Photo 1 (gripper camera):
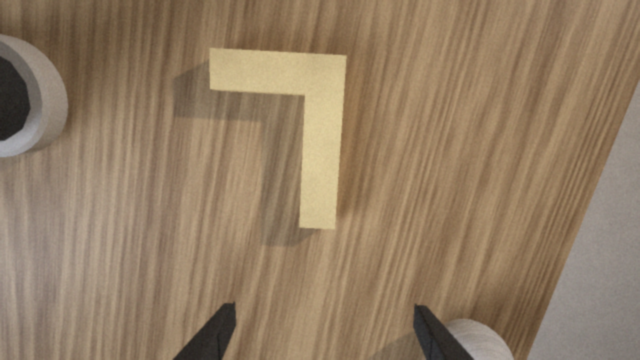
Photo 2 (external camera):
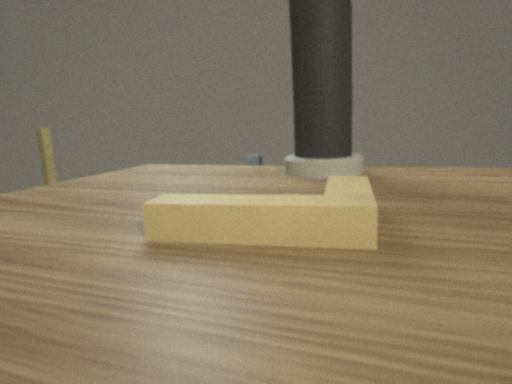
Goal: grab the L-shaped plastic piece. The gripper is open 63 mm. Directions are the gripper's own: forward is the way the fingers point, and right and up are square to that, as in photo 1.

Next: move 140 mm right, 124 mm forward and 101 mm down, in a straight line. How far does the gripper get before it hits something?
About 201 mm

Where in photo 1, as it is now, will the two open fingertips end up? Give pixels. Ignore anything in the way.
(463, 334) and (544, 334)
